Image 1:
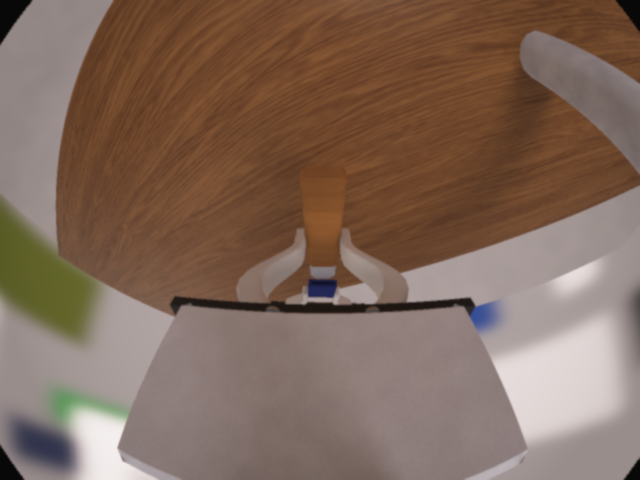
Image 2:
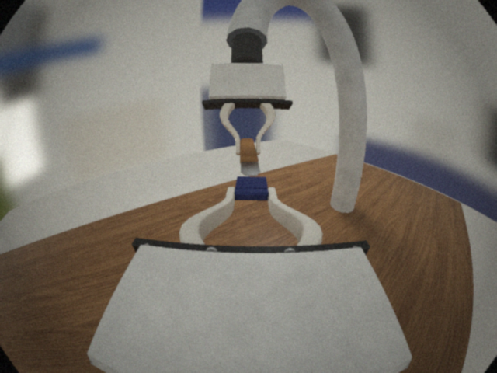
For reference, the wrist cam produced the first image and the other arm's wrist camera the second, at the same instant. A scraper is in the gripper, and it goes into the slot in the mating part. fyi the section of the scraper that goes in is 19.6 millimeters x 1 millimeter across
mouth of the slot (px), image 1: (322, 283)
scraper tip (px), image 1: (322, 278)
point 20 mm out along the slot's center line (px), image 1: (324, 273)
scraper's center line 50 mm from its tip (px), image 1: (322, 250)
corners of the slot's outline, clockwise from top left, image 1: (311, 281), (334, 282), (334, 284), (310, 284)
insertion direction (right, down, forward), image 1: [-0.07, 0.53, 0.84]
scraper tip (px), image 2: (251, 175)
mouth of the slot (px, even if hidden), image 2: (251, 180)
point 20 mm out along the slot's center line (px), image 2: (251, 171)
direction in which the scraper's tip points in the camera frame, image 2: [0.06, 0.51, -0.86]
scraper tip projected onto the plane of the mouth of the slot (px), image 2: (250, 180)
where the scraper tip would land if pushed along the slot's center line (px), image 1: (321, 283)

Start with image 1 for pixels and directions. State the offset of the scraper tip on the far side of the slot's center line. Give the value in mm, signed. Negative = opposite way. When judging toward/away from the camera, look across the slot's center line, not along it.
0

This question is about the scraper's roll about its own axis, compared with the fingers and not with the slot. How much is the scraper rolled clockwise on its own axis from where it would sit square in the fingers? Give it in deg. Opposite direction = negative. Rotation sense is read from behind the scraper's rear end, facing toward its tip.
0

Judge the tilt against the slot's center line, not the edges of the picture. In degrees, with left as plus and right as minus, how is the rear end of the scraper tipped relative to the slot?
+3°

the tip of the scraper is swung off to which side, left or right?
right

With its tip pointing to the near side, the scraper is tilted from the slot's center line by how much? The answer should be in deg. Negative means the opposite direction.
-3
